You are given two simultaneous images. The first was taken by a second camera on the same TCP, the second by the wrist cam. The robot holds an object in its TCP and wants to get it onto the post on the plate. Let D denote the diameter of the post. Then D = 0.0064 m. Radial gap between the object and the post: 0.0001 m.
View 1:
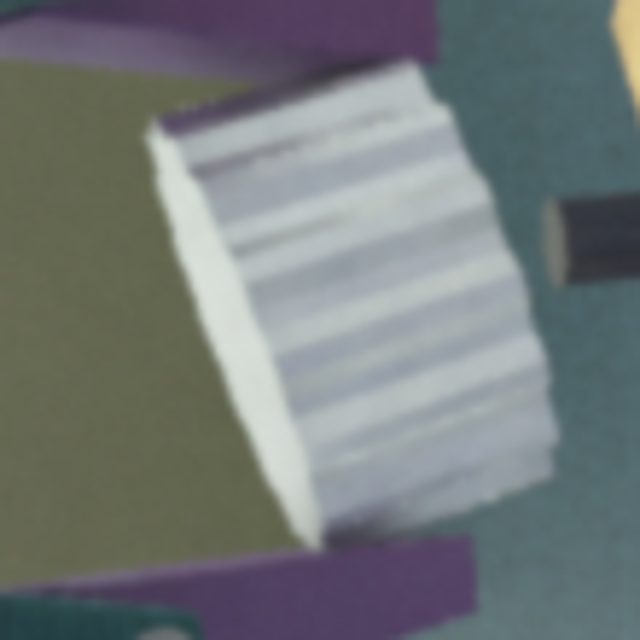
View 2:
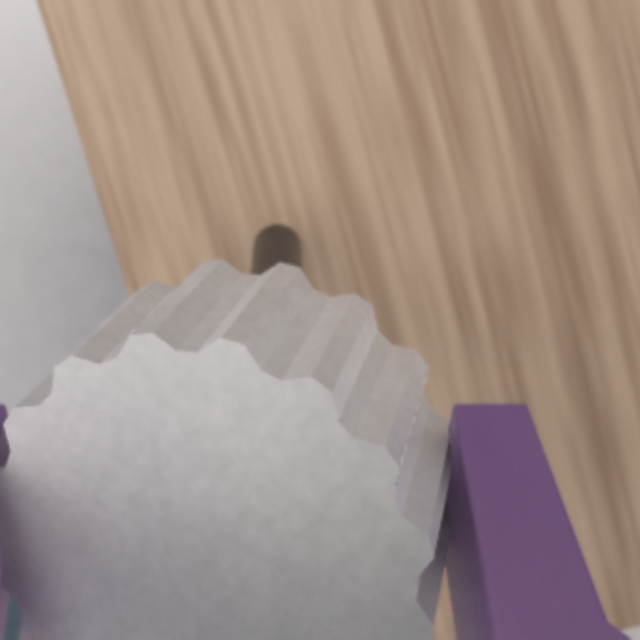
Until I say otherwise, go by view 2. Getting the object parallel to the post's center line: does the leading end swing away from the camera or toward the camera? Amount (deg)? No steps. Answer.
1 deg away

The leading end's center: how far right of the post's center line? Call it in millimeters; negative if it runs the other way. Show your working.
Leading end at (257, 449), post at (270, 428)
Gap along the axis ≈ 6.2 mm
Pushed straight on, it lands at (259, 414)
Its miss has a component of 12.3 px left
Scale that way ≈ 11.74 px/mm
Offset = 12.3 / 11.74 = 1.0 mm
=> -1.0

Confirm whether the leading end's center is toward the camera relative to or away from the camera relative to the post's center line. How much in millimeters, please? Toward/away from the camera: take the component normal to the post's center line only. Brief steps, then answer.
View 2: leading end at (257, 449), post at (270, 428)
View 1: leading end at (462, 268), post at (554, 243)
Let g be the gap along the axis, d the offset away from view 2's camera, and s the offset to the right in view 2
s ≈ -1.0 mm
In view 2 it looks 1.7 mm out along the axis: 0.45 g + 0.89 d + 0.01 s = 1.7
In view 1 it looks 6.3 mm out along the axis: 0.97 g - 0.23 d + 0.01 s = 6.3
Solving: g = 6.2 mm, d = -1.2 mm
=> 1.2 mm toward

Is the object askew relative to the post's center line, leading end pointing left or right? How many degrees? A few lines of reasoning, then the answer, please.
Leading end at (257, 449)
10 mm back along its center line: (220, 515)
If it were straight, that would be at (252, 518)
The difference has a component of 32.7 px left
At about 14.07 px/mm, that's 32.7 / 14.07 = 2.3 mm
Its tail end leans asin(2.3 / 10) = 13° that way, so its leading end points right
=> 13 deg right

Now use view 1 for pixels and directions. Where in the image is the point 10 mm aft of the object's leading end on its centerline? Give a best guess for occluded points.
(321, 317)

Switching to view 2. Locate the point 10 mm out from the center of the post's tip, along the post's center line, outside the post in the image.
(268, 489)

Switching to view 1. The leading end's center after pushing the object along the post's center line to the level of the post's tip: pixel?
(551, 258)
